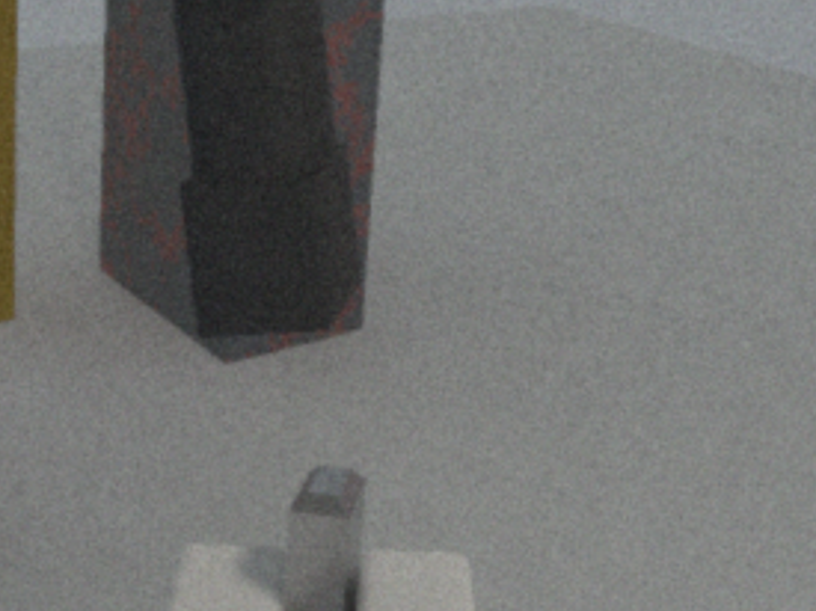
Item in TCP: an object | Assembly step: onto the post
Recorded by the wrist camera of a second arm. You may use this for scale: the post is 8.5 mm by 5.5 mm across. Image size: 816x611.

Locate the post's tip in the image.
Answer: (329, 480)

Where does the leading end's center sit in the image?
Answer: (283, 308)

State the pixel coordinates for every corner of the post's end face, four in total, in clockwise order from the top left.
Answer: (321, 465), (350, 469), (338, 496), (308, 492)

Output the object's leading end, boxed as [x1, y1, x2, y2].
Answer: [194, 280, 363, 339]

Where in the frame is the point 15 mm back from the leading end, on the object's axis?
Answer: (265, 147)

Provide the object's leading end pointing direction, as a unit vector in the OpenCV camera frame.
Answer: [0.10, 0.99, 0.11]

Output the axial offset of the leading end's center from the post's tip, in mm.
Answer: 15.9

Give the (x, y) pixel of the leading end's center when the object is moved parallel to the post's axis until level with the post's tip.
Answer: (273, 472)

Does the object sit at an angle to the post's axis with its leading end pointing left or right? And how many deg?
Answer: 10 deg right

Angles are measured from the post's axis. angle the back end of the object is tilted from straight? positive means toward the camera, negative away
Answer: -2°

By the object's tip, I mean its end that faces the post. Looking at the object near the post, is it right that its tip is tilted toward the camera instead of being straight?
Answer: Yes

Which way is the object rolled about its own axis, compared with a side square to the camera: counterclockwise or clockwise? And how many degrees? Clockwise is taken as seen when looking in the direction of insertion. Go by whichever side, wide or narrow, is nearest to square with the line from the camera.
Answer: 16 deg clockwise

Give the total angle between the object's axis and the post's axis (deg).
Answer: 10

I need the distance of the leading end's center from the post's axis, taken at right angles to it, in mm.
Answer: 5.3
